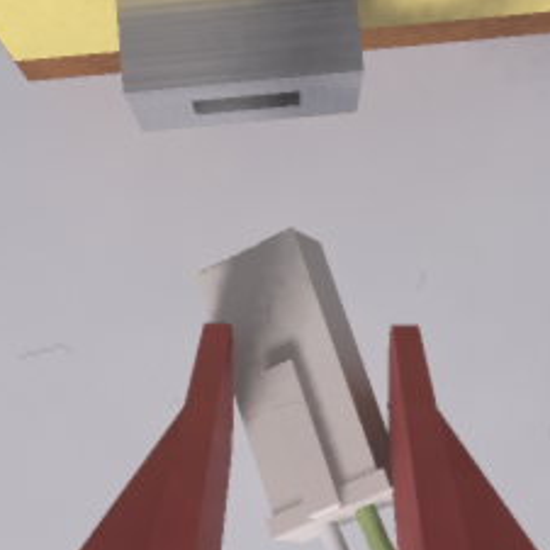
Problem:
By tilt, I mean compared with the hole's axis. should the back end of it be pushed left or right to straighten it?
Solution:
left
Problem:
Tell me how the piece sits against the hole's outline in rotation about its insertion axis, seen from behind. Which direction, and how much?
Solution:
Counterclockwise, 23 degrees
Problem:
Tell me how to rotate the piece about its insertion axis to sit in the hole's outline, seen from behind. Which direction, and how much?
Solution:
Clockwise, 23 degrees
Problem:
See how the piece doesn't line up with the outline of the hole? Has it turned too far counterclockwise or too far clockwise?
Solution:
counterclockwise
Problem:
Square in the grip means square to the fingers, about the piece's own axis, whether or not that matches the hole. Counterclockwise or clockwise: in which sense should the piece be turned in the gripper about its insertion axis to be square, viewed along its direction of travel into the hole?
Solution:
Clockwise
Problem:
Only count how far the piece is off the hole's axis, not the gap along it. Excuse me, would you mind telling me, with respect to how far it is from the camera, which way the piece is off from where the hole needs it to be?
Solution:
Too near the camera
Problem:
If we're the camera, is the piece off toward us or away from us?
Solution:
toward us
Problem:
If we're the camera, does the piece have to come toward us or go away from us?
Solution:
away from us
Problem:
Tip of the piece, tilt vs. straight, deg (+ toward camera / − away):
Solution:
-15°
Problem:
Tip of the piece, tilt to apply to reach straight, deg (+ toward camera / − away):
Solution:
15°
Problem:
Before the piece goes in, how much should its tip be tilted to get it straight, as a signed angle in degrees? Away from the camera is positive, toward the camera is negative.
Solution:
-15°
